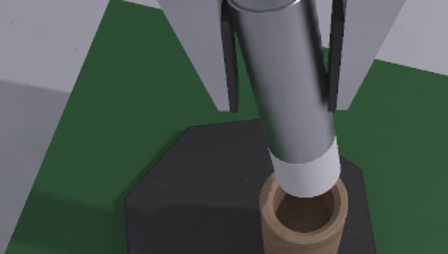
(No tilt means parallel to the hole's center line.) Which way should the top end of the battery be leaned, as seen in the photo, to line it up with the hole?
Right
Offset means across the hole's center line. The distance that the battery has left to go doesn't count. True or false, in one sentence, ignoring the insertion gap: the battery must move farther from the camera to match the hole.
False, it must not move farther from the camera.
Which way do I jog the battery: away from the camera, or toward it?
toward
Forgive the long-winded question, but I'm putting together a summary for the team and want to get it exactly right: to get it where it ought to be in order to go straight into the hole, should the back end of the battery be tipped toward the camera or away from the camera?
Toward
